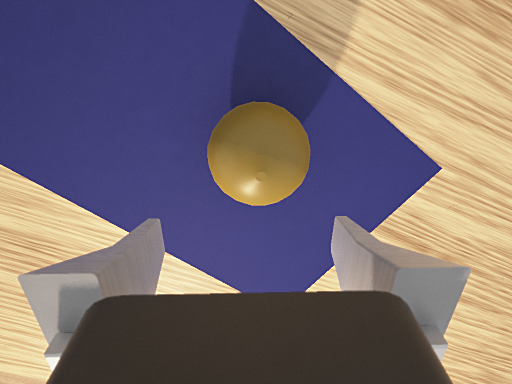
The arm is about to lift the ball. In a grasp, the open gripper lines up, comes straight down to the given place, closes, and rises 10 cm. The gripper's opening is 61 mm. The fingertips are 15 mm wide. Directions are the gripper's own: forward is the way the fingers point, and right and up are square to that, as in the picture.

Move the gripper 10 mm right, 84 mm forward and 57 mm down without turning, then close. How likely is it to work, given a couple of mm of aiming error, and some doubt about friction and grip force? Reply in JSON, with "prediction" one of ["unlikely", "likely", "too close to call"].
{"prediction": "unlikely"}

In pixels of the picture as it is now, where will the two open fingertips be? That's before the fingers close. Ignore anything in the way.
(217, 230) and (307, 229)

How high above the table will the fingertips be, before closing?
53 mm
